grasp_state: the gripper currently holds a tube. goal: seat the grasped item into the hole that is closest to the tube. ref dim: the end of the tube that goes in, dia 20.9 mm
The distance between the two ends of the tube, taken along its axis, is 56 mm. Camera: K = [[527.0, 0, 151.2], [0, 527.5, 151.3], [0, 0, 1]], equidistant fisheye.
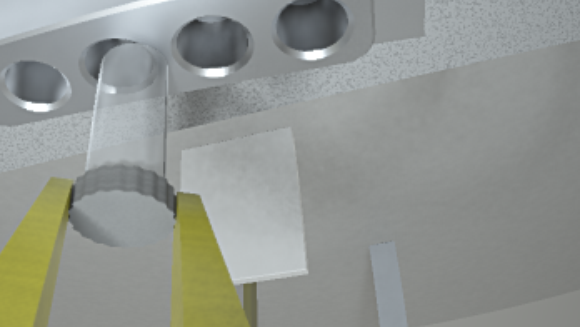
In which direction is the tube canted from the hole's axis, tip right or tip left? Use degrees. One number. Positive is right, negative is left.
-1

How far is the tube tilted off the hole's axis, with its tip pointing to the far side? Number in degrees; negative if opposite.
+4

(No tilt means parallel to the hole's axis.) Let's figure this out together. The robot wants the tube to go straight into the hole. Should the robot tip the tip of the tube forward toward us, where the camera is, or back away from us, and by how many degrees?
Forward toward us, 4 degrees.

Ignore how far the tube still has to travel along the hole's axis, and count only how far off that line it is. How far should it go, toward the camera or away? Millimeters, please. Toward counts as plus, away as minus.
-1.9 mm

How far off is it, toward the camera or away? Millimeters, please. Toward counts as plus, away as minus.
+1.9 mm
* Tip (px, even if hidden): (134, 67)
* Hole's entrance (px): (118, 67)
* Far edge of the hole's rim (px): (115, 90)
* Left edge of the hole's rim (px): (83, 63)
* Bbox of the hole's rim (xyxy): [83, 42, 152, 90]
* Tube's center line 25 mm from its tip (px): (129, 127)
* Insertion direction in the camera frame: [0.05, -0.81, 0.58]
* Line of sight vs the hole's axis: 46°

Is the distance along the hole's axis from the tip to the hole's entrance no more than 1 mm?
Yes
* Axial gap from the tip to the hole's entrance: 0.9 mm
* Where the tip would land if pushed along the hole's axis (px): (135, 65)
